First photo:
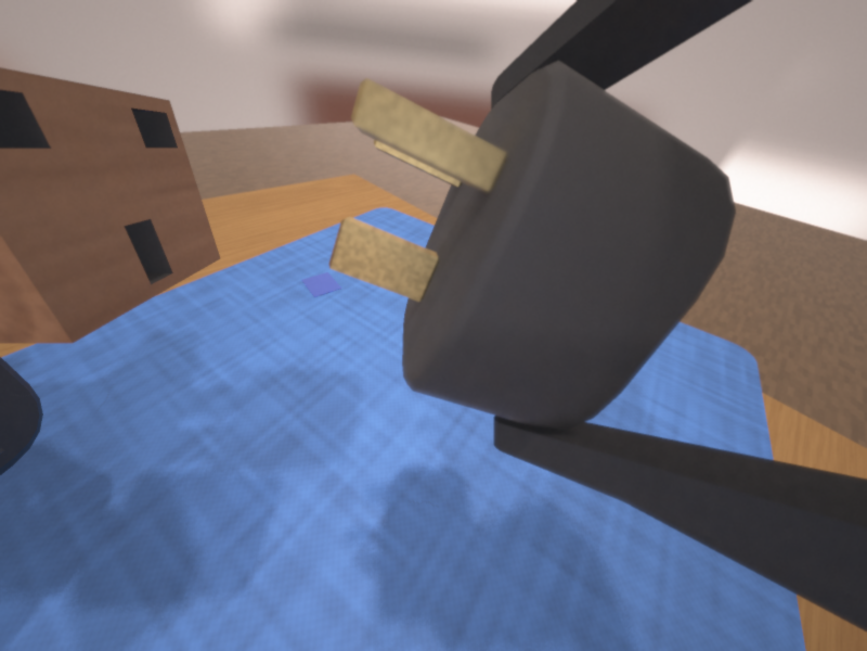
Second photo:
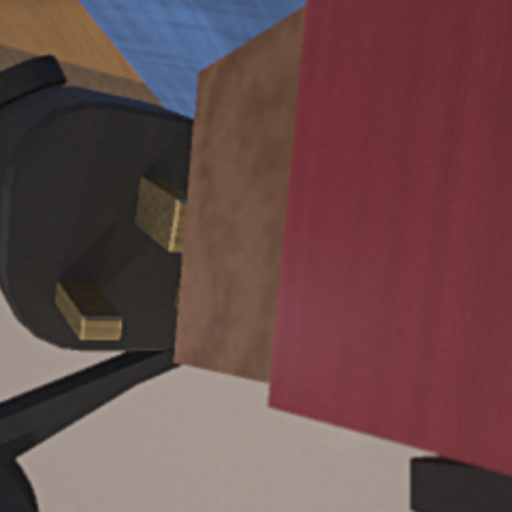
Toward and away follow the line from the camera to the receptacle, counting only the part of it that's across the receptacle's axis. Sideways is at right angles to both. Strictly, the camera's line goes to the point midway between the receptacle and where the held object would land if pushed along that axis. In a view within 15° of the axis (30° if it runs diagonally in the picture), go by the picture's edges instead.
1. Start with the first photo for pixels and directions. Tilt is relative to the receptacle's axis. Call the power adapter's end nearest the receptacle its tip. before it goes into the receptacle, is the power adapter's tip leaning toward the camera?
yes
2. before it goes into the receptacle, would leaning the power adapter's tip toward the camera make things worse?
yes
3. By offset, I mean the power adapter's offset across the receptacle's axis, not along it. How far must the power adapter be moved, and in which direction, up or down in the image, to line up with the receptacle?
2.2 mm down
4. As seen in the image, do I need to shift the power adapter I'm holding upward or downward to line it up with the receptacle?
downward
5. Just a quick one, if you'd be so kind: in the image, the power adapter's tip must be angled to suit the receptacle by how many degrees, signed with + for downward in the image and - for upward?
+21°
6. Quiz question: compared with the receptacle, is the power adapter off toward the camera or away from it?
Toward it
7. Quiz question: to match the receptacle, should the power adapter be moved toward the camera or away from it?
Away from it
